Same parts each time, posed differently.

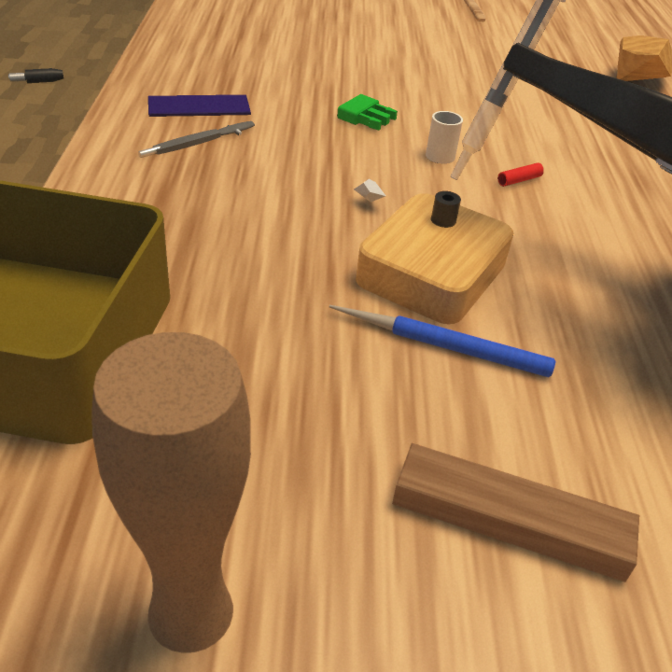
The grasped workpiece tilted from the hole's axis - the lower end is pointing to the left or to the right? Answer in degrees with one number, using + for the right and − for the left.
-17
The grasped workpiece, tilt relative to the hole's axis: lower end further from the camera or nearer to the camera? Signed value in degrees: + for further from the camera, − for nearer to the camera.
-23
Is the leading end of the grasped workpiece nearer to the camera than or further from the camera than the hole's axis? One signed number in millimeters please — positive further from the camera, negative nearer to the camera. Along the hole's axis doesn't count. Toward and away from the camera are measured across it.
2.2
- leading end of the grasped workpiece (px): (453, 178)
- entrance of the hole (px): (448, 197)
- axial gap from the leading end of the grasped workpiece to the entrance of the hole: 10.3 mm

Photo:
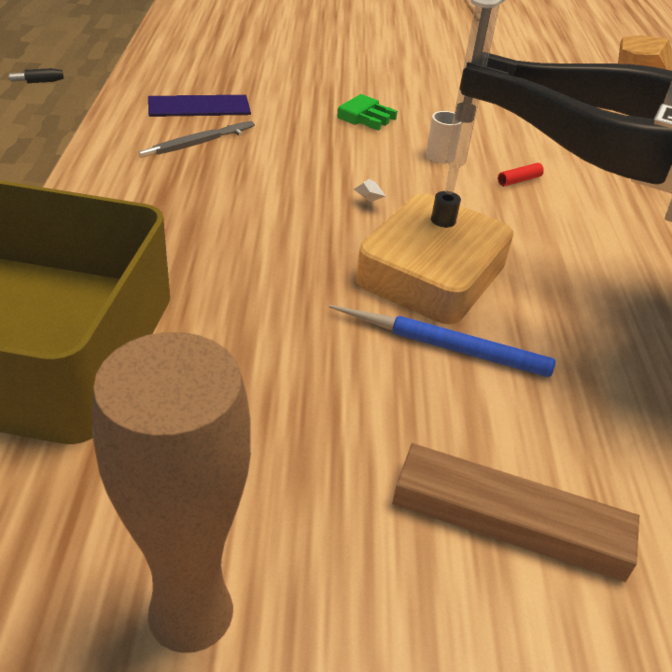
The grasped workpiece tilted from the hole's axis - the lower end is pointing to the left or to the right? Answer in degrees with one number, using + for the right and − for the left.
0
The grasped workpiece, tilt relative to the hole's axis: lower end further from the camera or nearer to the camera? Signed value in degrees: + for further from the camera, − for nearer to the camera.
0
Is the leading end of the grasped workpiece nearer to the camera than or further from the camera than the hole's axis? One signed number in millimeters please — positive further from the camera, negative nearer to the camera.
-0.1
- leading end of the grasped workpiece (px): (449, 192)
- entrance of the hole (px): (448, 197)
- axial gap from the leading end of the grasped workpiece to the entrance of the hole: 3.5 mm

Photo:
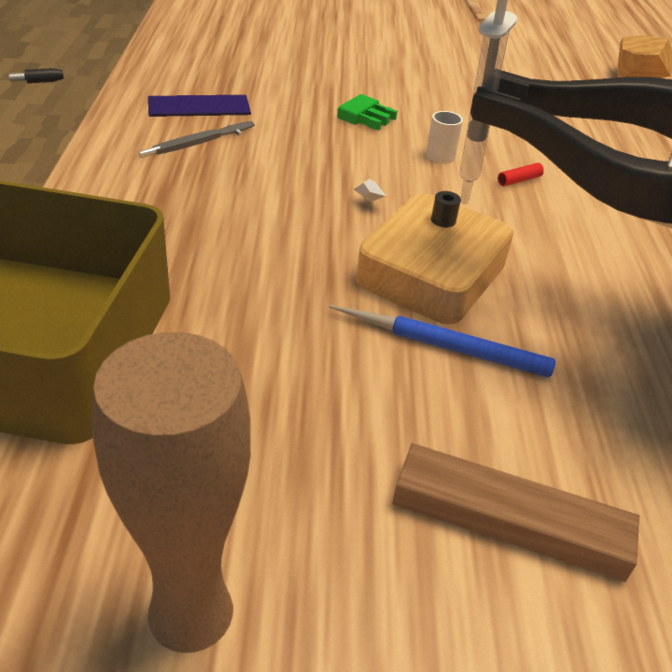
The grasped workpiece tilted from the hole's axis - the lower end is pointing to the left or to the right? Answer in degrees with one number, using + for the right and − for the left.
2
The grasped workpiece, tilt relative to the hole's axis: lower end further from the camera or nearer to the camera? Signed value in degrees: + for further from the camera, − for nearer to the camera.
10
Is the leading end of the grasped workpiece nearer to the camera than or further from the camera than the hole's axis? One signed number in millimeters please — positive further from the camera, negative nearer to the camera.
-5.6
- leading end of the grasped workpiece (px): (464, 201)
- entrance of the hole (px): (448, 197)
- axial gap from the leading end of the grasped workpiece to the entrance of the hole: 2.8 mm

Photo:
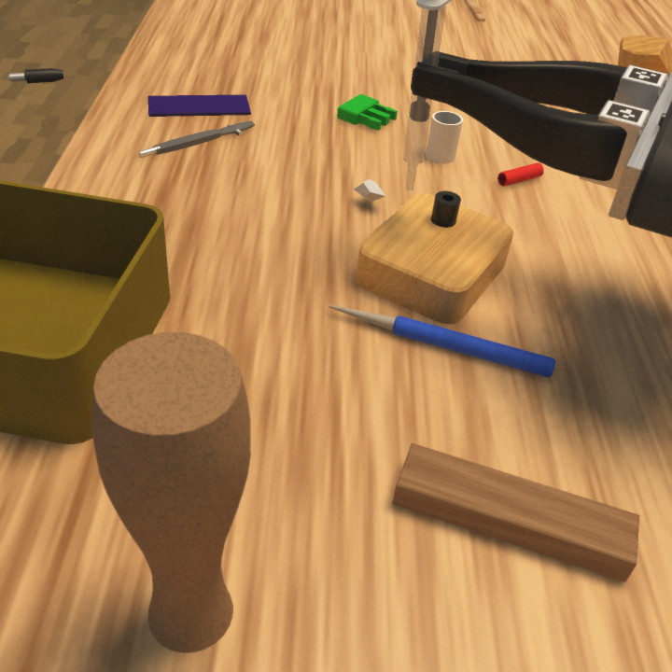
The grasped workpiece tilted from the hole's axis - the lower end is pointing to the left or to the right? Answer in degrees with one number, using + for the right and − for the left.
1
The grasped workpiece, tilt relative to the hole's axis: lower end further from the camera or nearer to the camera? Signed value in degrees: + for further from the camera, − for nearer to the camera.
3
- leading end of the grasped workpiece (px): (409, 188)
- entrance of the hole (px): (448, 197)
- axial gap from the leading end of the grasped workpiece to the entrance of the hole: 2.6 mm

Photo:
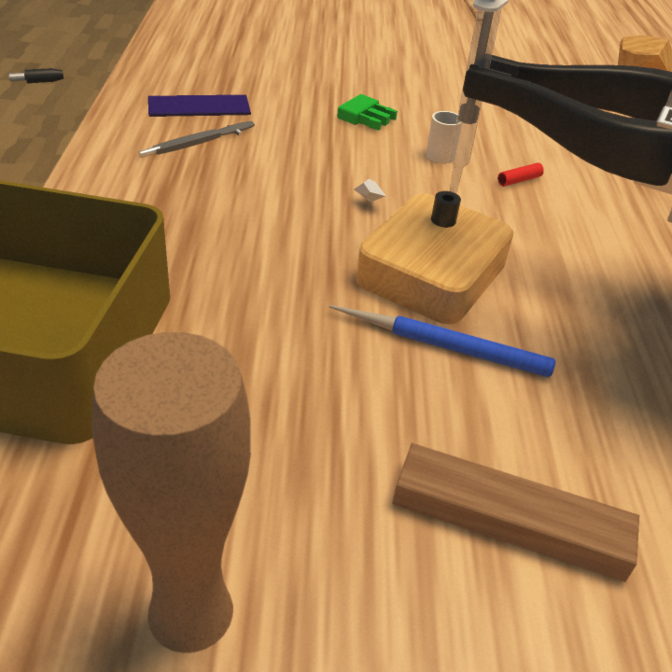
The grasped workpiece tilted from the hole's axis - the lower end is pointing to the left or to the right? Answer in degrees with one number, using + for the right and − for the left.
0
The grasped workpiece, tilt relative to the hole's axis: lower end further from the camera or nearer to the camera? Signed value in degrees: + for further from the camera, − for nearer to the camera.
2
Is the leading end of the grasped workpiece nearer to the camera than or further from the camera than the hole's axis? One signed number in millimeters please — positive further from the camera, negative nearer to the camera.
3.1
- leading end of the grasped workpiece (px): (453, 191)
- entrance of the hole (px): (448, 197)
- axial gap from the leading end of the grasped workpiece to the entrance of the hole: 2.6 mm

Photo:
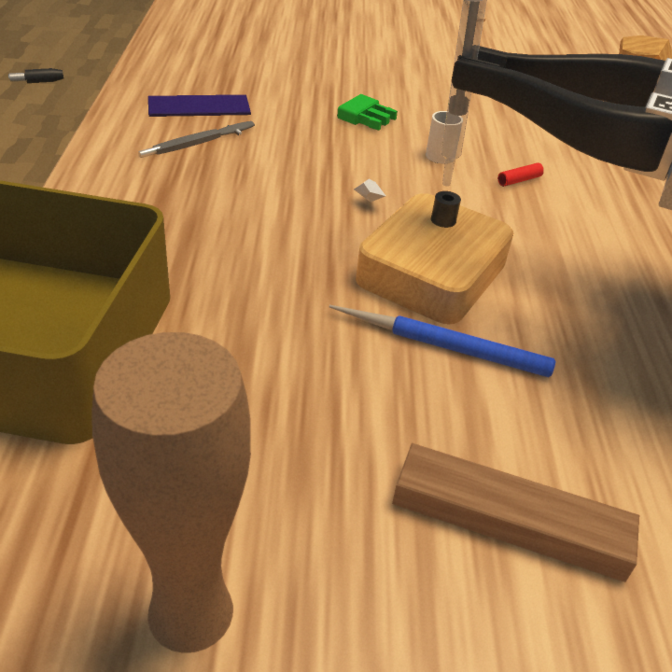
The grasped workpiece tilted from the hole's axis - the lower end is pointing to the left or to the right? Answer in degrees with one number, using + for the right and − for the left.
2
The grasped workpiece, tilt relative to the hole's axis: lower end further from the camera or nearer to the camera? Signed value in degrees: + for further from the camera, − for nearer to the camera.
2
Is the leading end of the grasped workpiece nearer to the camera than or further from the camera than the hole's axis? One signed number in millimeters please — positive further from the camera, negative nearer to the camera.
4.7
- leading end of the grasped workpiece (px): (446, 184)
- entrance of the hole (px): (448, 197)
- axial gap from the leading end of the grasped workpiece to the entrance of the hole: 4.9 mm

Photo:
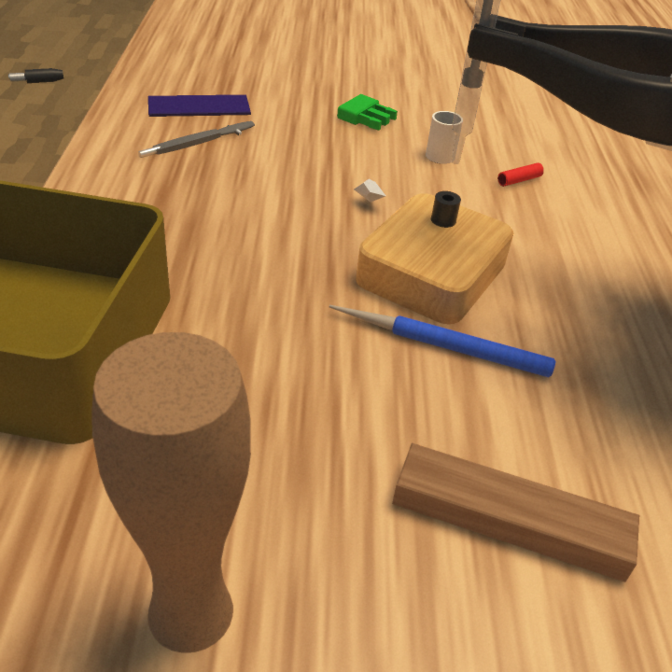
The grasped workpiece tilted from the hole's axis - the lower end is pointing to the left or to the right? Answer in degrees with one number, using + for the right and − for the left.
0
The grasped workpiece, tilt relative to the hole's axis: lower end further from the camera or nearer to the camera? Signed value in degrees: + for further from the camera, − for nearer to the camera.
0
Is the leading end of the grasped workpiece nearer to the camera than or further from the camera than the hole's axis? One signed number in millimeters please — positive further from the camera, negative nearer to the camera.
0.0
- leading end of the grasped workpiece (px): (455, 162)
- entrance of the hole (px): (448, 197)
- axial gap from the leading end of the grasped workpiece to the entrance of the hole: 20.4 mm

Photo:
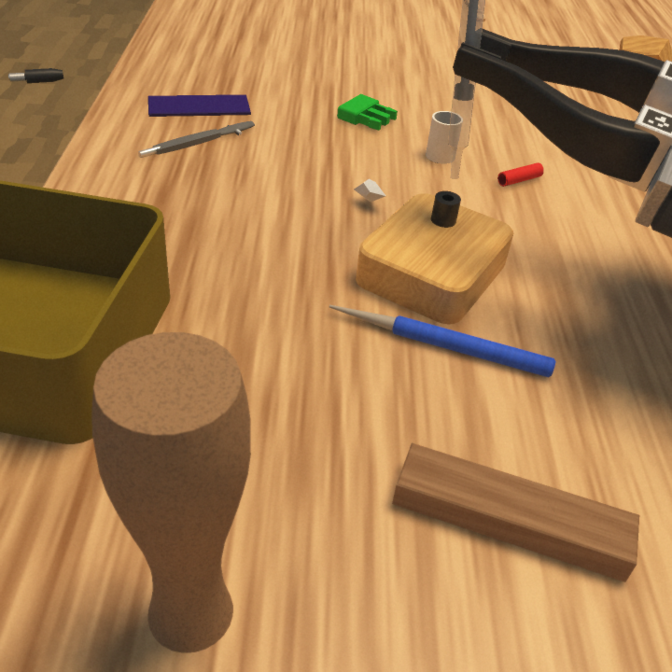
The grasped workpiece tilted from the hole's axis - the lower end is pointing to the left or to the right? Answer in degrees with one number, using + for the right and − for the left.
5
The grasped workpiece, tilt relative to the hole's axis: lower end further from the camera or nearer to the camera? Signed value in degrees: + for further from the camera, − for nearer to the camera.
-8
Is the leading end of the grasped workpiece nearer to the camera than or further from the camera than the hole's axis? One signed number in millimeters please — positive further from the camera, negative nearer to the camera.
3.7
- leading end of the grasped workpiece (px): (454, 177)
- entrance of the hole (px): (448, 197)
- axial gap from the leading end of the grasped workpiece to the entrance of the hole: 9.8 mm
